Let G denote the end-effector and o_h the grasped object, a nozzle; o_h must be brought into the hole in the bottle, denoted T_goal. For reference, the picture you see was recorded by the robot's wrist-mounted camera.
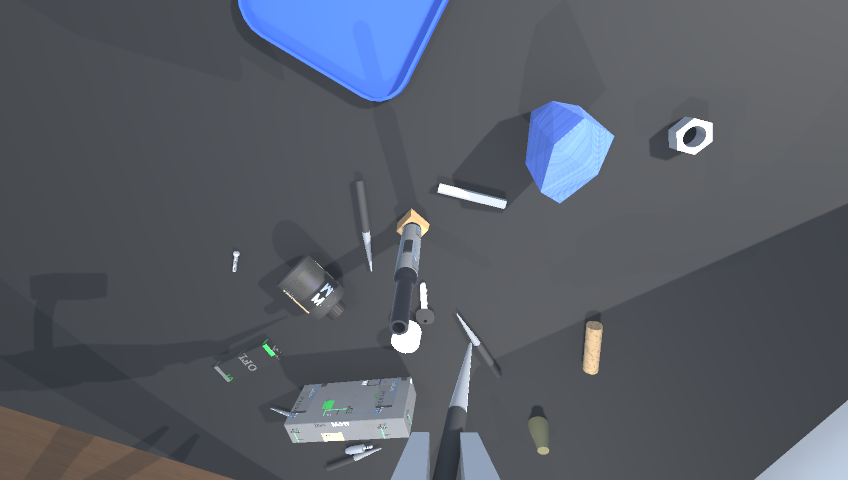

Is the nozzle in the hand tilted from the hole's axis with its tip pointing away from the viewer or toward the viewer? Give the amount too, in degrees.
away, 3.3 degrees
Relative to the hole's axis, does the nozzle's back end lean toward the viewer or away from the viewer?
toward
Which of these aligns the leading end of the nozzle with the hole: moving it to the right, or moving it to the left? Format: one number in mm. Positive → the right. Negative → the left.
-42.5
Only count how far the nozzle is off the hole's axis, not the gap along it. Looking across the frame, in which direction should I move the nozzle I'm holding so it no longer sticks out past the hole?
To the left.
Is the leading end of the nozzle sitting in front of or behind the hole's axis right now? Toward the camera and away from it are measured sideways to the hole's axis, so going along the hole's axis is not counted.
in front
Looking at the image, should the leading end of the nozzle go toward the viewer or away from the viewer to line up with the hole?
away
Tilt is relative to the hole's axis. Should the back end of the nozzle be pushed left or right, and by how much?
Right, 12.1°
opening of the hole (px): (398, 327)
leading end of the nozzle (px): (470, 343)
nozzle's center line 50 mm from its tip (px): (455, 419)
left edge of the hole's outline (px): (391, 327)
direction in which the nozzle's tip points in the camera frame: [0.24, -0.41, 0.88]
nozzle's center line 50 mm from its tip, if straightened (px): (479, 427)
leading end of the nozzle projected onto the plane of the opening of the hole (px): (467, 315)
